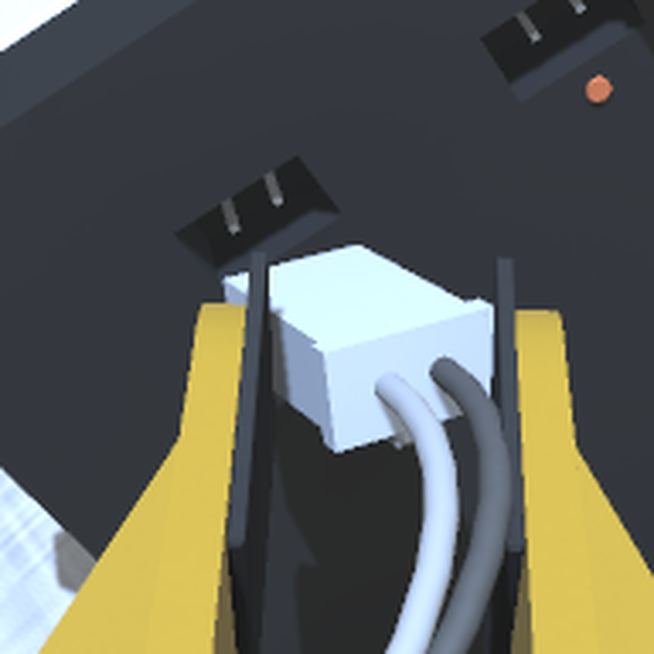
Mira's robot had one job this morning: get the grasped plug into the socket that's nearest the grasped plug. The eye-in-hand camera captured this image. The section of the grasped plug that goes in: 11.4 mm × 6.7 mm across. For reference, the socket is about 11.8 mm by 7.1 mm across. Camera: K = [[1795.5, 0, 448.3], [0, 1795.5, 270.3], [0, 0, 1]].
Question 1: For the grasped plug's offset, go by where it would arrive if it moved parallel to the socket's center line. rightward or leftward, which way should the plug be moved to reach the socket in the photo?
leftward

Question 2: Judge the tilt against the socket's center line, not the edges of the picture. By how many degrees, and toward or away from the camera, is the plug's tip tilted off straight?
13 degrees, away from the camera.

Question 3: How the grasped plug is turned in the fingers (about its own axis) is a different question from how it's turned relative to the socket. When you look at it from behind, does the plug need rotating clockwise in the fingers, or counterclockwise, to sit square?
clockwise

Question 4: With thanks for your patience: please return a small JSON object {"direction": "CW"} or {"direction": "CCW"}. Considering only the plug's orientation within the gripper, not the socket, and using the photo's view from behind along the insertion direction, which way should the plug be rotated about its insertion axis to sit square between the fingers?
{"direction": "CW"}

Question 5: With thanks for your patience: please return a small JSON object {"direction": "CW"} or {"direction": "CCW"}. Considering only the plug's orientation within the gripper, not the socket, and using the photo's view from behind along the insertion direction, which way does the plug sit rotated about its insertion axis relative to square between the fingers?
{"direction": "CCW"}

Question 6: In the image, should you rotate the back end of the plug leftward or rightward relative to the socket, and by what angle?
Leftward, 17°

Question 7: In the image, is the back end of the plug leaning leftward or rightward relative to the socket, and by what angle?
Rightward, 17°

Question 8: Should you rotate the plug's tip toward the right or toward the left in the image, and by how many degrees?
Toward the right, 17°

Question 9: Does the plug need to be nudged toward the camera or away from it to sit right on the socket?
Toward it

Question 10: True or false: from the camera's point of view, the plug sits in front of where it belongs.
False

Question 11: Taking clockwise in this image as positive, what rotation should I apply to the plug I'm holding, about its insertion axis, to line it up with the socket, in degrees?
-30°

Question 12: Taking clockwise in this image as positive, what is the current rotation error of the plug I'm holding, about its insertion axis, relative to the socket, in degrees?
+30°

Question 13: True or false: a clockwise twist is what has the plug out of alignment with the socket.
True
